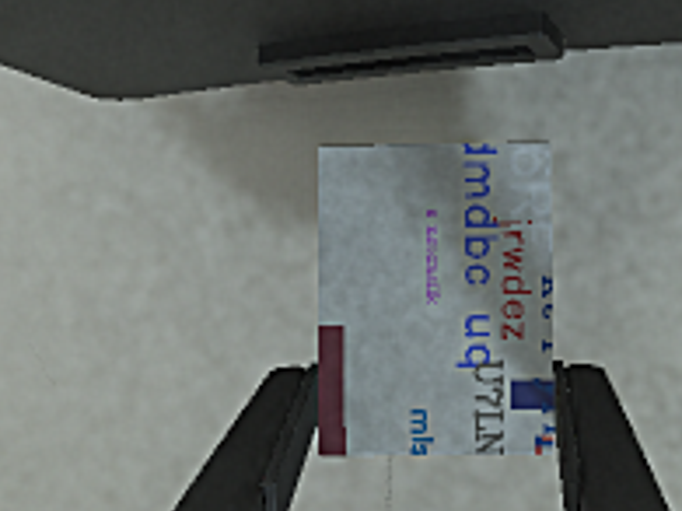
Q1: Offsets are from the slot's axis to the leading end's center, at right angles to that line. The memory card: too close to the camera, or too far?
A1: Too far

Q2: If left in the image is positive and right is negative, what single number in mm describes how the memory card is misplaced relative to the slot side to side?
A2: -2.7 mm
